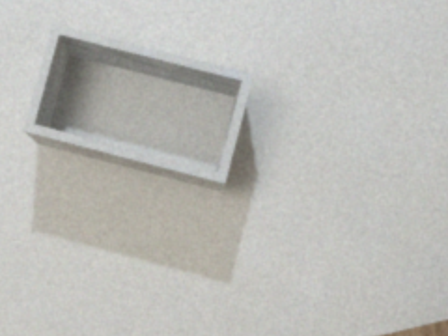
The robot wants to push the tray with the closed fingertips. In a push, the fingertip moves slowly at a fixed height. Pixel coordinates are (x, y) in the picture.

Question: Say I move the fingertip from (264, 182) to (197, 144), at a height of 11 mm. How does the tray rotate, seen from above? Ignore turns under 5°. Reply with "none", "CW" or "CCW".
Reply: none
